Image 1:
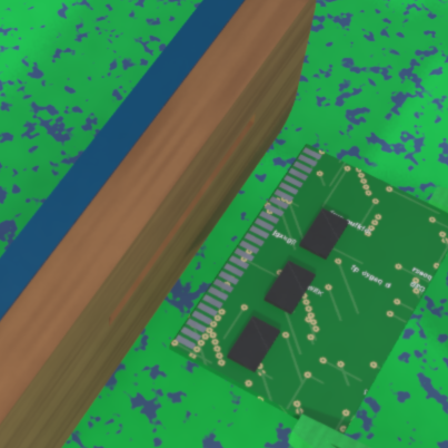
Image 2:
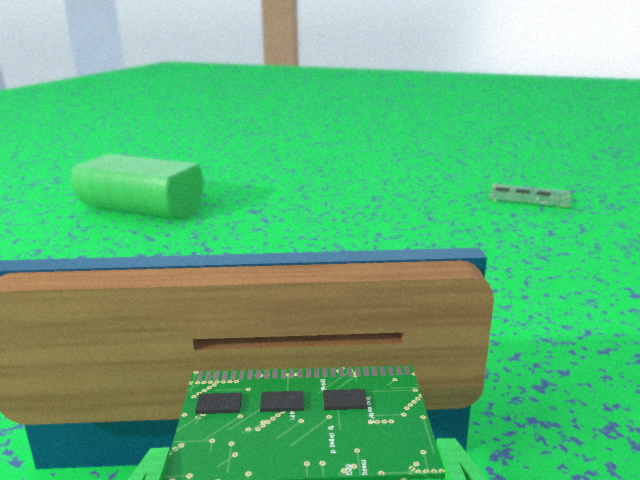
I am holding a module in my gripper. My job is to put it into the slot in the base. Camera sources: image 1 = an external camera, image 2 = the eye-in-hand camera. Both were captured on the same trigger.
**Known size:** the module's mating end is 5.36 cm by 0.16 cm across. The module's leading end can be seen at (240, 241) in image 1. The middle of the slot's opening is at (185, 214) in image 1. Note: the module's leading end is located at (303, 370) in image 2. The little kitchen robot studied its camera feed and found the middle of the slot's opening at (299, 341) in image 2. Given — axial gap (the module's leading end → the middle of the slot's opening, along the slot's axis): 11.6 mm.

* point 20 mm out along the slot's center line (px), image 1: (278, 262)
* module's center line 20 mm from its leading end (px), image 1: (334, 289)
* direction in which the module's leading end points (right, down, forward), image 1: [-0.86, -0.46, 0.23]
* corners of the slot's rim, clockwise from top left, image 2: (192, 339), (404, 332), (403, 343), (193, 350)
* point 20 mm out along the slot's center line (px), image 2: (299, 389)
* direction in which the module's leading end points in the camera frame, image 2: [-0.05, -0.38, 0.93]
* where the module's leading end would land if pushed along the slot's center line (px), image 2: (302, 343)
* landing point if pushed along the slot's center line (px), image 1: (187, 213)
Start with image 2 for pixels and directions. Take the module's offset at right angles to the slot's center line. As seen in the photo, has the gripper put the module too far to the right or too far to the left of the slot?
It has put it too far to the right.
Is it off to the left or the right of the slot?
right
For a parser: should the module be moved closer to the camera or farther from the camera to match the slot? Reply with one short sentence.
It should be moved closer to the camera.
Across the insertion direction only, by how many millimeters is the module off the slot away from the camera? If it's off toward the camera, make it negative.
+0.8 mm
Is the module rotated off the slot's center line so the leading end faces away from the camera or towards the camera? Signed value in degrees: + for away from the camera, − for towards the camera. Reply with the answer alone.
0
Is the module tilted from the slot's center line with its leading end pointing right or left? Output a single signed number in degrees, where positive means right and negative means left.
0
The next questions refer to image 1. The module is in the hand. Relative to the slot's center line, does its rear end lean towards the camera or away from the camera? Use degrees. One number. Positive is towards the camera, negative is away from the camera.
0
